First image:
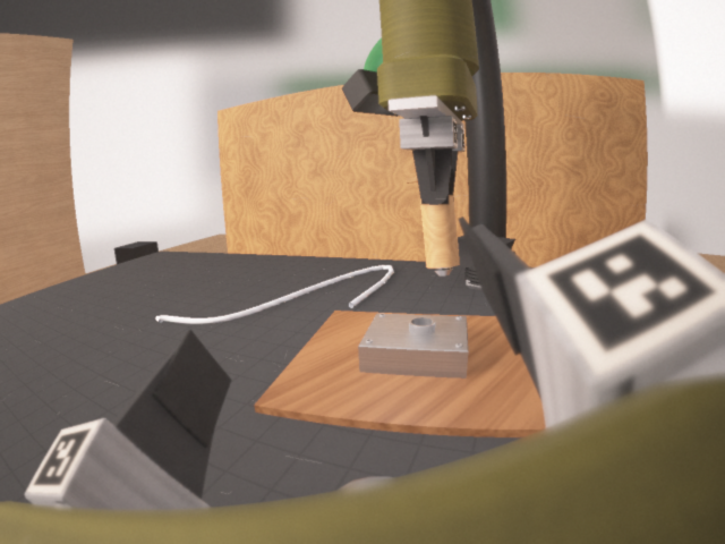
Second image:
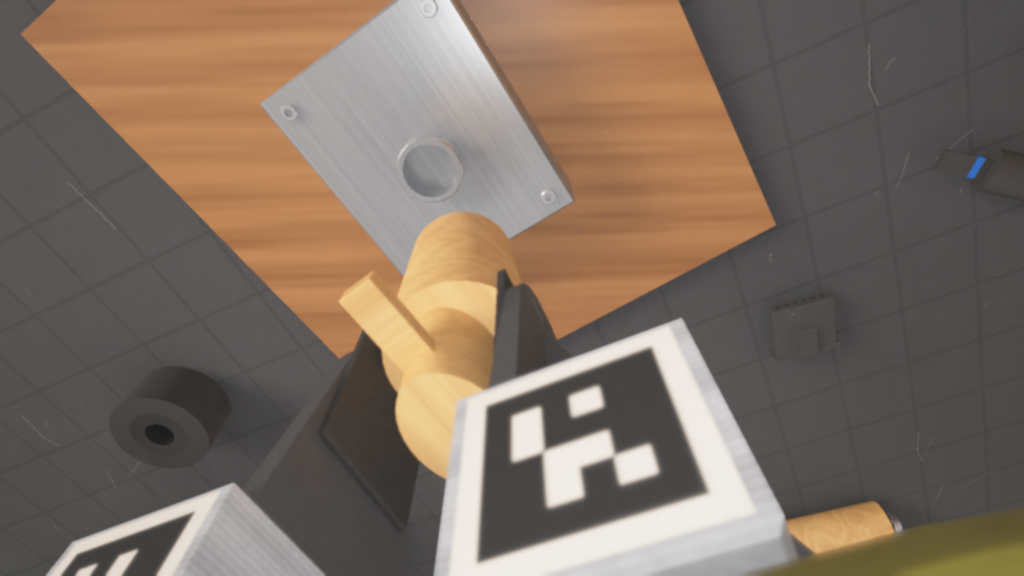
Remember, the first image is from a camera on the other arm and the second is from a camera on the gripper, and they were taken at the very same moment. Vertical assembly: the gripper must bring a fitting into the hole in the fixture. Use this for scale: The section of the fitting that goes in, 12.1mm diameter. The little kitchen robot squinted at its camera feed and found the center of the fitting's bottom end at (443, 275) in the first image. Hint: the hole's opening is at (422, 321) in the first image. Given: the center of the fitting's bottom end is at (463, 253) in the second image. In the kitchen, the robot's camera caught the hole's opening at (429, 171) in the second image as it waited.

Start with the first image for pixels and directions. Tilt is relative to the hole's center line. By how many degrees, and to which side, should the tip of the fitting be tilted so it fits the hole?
5° to the left
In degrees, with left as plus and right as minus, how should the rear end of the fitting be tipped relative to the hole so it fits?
-5°
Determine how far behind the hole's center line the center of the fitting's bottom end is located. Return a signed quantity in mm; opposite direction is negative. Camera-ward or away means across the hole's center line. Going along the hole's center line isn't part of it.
3.1
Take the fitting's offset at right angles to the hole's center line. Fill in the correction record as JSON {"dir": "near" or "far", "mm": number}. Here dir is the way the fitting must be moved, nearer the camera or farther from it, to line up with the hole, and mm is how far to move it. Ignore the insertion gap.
{"dir": "near", "mm": 3.1}
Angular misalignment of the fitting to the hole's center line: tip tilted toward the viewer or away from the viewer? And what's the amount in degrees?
toward, 8°
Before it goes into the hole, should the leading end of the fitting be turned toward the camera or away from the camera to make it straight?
away
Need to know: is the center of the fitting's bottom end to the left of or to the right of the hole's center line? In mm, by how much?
right, 13.3 mm
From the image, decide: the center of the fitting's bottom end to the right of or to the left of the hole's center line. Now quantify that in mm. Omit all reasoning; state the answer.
right, 13.3 mm
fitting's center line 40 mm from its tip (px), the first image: (438, 210)
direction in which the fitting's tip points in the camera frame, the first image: [0.10, 0.99, 0.11]
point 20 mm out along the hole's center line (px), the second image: (418, 198)
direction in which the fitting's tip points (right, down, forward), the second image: [-0.08, -0.34, 0.94]
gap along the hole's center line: 29.9 mm
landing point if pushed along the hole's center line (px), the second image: (471, 204)
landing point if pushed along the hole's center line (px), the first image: (442, 320)
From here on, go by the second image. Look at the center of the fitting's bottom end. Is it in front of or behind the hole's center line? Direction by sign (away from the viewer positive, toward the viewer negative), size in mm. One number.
5.4
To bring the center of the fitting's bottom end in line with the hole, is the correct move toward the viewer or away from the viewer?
toward
